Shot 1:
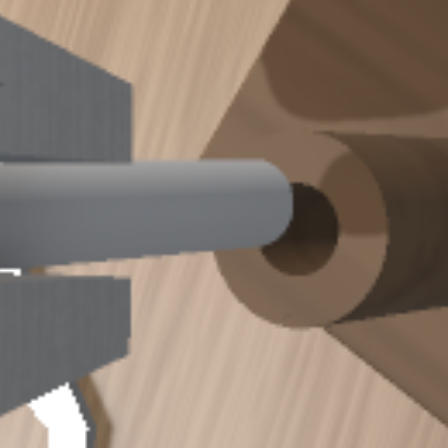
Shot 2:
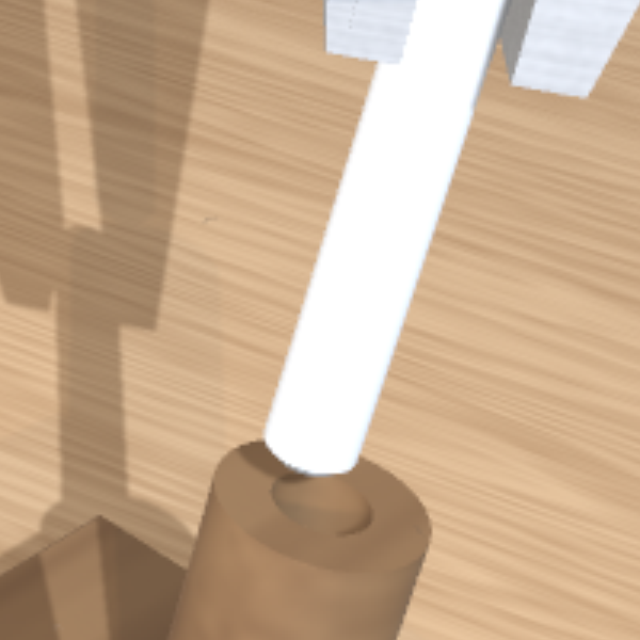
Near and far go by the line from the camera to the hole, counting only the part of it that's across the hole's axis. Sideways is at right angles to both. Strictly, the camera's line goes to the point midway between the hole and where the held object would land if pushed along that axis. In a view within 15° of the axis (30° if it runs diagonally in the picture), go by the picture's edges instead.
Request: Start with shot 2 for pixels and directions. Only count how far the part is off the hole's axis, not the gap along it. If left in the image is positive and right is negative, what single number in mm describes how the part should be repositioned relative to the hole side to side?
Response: -1.9 mm

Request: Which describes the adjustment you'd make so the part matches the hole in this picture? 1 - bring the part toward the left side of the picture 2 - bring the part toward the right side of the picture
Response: 2

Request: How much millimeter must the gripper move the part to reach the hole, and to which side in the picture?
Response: 1.9 mm to the right

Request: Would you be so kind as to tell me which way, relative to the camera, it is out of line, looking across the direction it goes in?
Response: Toward the camera
